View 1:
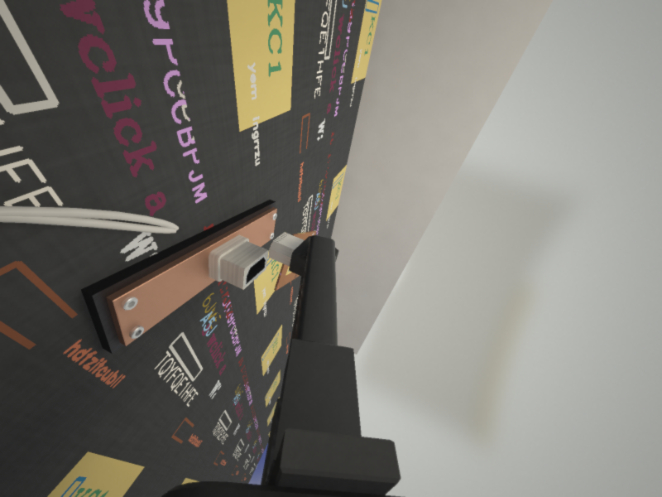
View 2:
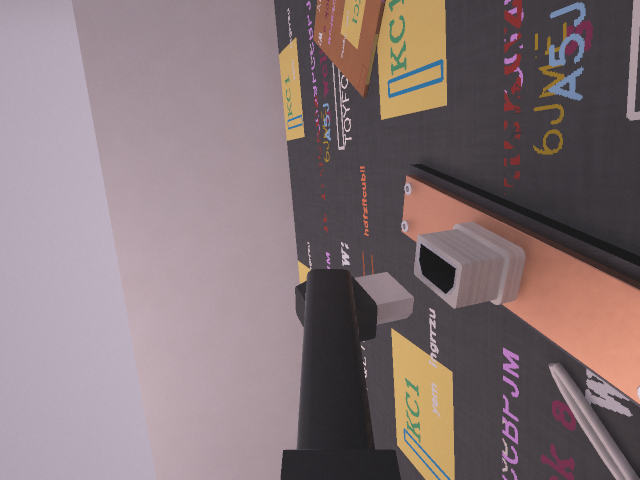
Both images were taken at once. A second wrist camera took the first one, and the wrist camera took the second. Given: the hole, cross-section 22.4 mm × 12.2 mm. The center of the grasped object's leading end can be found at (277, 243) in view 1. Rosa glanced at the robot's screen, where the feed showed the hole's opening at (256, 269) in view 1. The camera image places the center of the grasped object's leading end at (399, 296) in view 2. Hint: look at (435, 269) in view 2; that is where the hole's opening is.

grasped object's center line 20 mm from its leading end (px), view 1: (303, 254)
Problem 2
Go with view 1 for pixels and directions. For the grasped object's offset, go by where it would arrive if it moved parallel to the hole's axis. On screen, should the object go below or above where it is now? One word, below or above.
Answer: below
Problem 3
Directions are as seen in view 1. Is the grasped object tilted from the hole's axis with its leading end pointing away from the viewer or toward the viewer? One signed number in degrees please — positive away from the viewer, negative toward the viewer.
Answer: 0.0
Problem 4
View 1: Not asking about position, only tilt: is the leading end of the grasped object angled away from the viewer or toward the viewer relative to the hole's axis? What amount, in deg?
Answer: 0.0°
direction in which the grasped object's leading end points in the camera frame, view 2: [0.94, -0.14, 0.31]
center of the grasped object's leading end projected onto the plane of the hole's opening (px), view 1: (269, 239)
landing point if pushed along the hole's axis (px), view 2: (412, 293)
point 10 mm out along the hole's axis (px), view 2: (412, 274)
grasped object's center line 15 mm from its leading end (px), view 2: (366, 302)
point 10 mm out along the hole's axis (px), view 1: (269, 274)
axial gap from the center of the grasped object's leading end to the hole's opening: 6.4 mm
